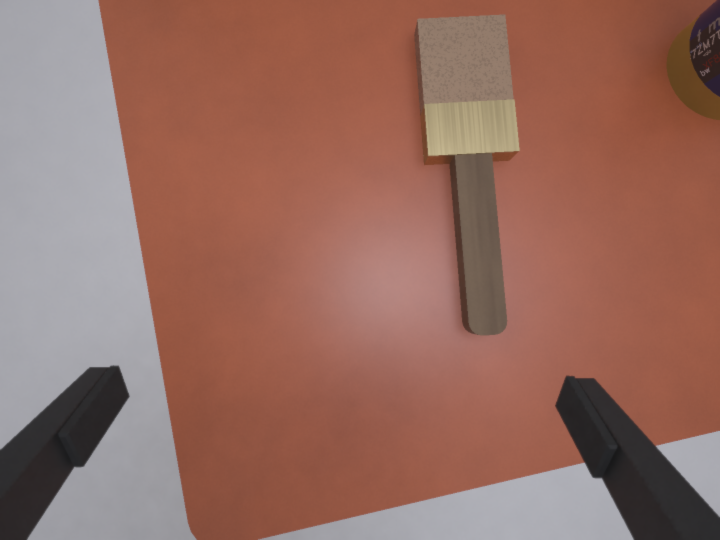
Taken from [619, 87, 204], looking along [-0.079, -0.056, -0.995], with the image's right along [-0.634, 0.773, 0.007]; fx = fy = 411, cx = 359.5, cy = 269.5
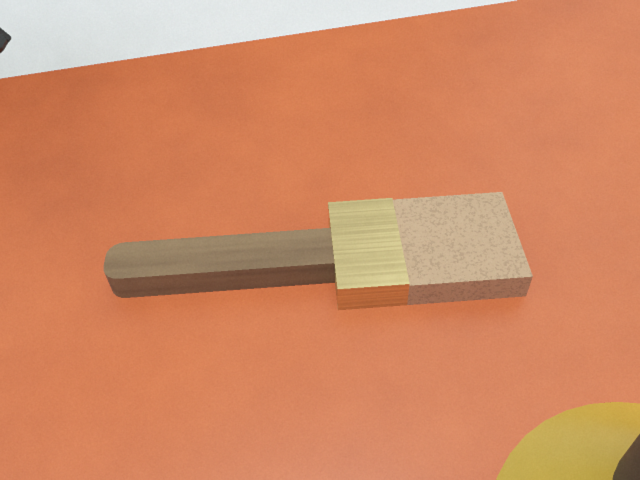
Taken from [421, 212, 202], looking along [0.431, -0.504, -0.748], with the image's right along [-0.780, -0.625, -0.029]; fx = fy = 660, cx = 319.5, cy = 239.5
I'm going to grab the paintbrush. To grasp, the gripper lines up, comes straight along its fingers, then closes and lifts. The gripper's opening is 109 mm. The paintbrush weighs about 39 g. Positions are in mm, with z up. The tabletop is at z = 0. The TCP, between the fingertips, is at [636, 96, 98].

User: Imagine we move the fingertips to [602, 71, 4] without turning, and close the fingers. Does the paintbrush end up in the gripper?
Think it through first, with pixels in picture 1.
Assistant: Open fingertips: [243, 260] and [466, 265]
Their height above the table: 4 mm
Way in: a finger hits the paintbrush at [471, 287].
Answer: No
